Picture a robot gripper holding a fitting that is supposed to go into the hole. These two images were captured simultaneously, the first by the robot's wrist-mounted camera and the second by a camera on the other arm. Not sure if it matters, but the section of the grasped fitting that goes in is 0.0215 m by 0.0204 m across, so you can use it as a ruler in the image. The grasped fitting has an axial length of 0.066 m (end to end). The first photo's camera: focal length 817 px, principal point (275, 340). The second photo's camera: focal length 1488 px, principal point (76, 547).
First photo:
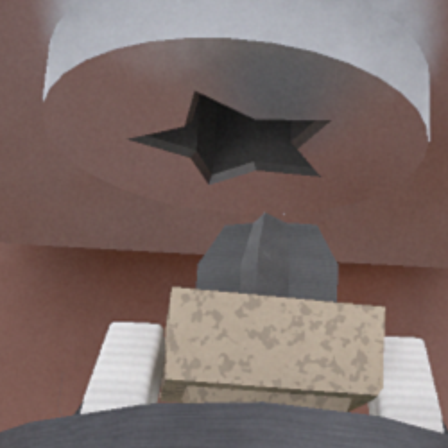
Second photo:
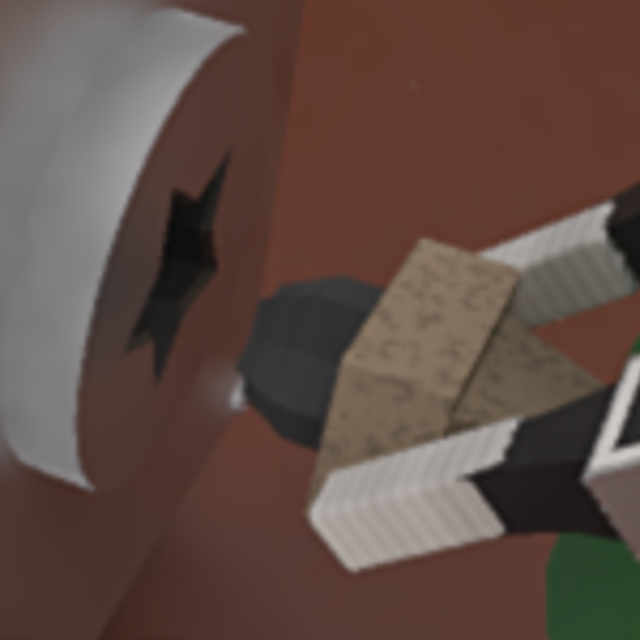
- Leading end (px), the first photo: (272, 230)
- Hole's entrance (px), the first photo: (236, 145)
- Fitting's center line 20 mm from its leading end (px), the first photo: (266, 354)
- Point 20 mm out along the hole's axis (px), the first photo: (227, 277)
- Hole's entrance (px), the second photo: (181, 271)
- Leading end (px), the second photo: (256, 338)
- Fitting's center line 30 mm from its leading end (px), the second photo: (492, 418)
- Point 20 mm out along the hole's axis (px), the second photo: (342, 326)
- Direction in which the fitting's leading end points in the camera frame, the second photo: [-0.89, -0.35, 0.28]
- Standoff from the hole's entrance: 8 mm
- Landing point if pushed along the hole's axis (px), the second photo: (194, 316)
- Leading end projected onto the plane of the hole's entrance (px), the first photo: (275, 180)

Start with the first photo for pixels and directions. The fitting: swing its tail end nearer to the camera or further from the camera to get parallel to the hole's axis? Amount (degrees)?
0°

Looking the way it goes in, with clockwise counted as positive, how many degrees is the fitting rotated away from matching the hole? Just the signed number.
+8

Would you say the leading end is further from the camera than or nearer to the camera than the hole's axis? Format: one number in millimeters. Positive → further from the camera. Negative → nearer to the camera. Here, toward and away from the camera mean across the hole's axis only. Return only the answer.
11

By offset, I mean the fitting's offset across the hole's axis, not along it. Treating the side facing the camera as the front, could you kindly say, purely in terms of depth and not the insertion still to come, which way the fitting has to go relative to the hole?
Toward the front
